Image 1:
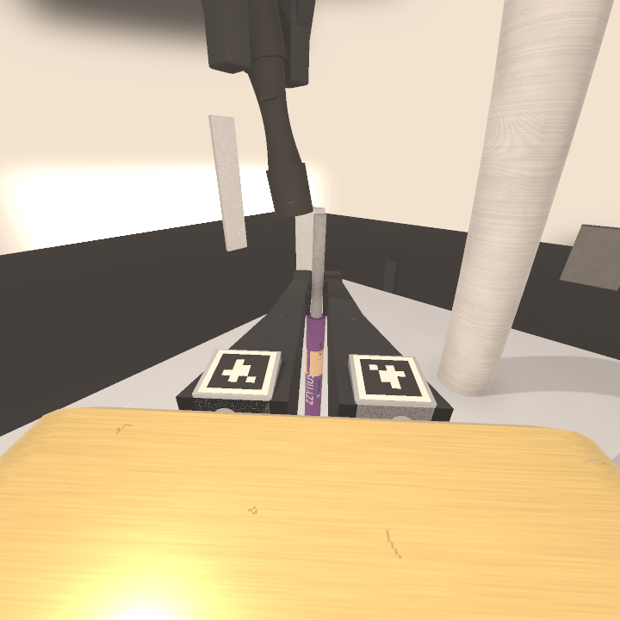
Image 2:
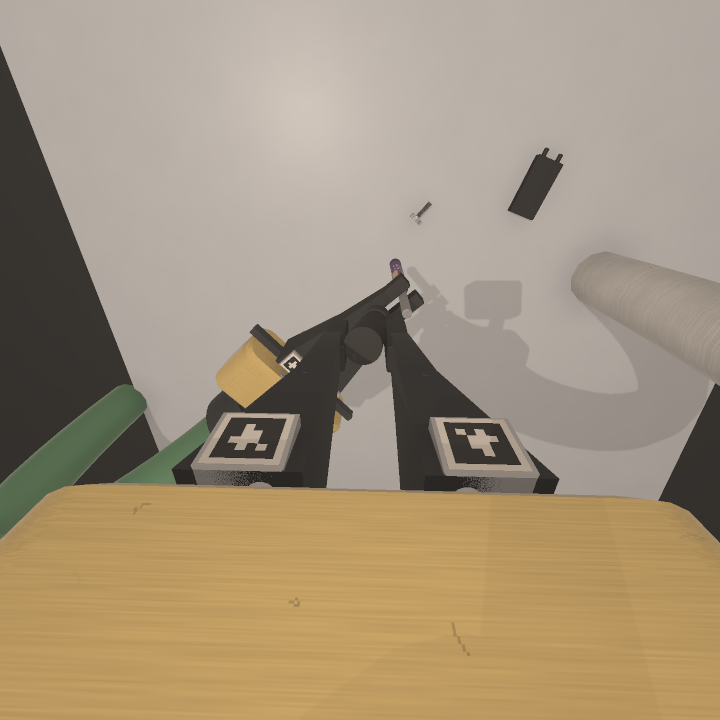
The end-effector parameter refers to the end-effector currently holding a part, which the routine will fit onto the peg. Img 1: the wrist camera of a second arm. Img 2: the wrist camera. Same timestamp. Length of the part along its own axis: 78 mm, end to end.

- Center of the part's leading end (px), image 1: [294, 215]
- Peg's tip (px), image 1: [320, 214]
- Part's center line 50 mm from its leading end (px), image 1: [267, 77]
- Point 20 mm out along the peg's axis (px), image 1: [321, 169]
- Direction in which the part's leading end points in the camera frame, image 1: [0.18, 0.91, 0.38]
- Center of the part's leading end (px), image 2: [377, 317]
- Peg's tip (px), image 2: [407, 313]
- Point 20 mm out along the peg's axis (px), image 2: [409, 325]
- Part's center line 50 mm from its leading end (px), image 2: [369, 333]
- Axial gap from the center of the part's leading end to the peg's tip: 2 mm
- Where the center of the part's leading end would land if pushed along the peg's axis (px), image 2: [377, 316]
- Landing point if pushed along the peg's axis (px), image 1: [294, 219]

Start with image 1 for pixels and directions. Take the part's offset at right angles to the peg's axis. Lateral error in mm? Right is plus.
-12 mm

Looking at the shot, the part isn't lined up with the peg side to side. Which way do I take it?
Right

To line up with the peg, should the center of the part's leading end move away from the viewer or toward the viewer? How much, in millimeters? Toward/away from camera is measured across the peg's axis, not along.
Away, 15 mm

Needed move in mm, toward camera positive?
-15 mm

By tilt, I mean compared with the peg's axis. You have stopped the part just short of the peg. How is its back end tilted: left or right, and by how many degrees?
Left, 12°

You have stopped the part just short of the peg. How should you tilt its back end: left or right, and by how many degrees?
Right, 12°

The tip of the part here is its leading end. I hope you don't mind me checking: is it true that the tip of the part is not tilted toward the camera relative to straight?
No
